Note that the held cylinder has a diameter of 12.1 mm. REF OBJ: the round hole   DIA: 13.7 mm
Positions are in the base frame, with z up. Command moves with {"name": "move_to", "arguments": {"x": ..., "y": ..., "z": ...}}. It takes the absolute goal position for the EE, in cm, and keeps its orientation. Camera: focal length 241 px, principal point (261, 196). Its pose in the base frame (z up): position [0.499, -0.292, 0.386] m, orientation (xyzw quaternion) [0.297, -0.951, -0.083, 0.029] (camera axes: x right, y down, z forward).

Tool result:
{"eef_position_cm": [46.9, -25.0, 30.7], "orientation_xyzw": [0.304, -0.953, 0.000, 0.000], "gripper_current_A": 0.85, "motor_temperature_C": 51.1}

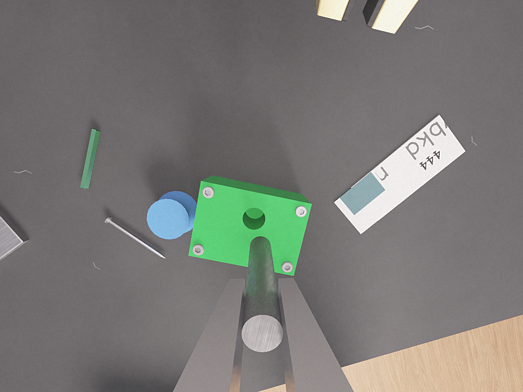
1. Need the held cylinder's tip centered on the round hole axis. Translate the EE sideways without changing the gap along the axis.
{"name": "move_to", "arguments": {"x": 48.0, "y": -25.9, "z": 30.7}}
